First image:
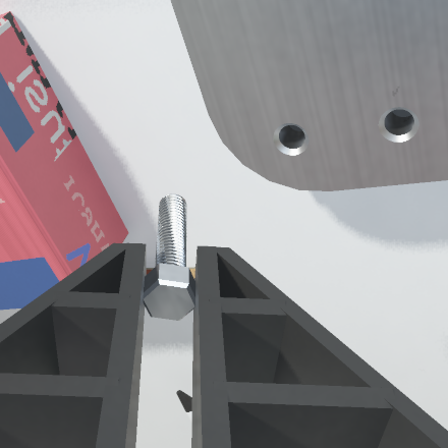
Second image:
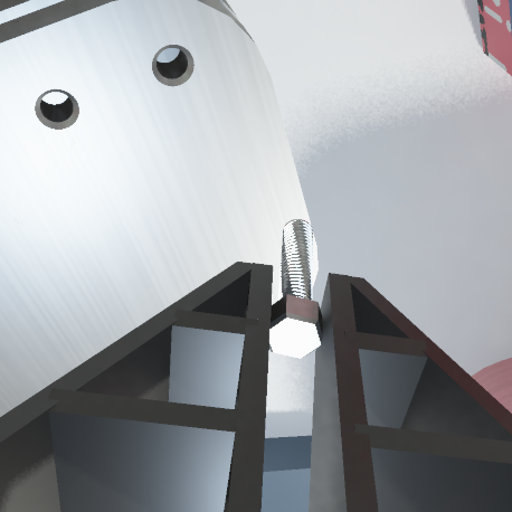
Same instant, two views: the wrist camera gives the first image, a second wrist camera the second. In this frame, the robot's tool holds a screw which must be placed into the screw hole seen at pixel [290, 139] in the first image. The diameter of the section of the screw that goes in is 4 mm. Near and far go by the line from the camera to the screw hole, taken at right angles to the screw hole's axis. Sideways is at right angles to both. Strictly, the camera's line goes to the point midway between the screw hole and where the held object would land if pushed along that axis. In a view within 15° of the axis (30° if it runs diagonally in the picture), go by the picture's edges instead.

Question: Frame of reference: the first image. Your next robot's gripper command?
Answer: Tilt the screw's back end 17° left and 9° farther from the camera, pivoting on its tip. Shift the screw 12 mm right and 4 mm farther from the camera. Then push it straight in.
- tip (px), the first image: [173, 204]
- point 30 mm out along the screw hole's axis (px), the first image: [243, 244]
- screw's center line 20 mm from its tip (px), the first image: [169, 302]
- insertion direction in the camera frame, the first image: [0.35, -0.68, 0.64]
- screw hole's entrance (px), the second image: [173, 65]
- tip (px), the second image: [297, 230]
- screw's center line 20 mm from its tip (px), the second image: [293, 337]
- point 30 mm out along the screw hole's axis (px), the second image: [220, 165]
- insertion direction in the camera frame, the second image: [-0.30, -0.66, 0.69]
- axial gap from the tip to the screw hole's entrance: 34 mm
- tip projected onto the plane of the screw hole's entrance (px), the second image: [233, 112]
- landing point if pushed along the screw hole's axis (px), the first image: [241, 90]
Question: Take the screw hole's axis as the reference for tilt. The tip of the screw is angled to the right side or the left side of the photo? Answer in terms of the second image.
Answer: It is angled to the right side.
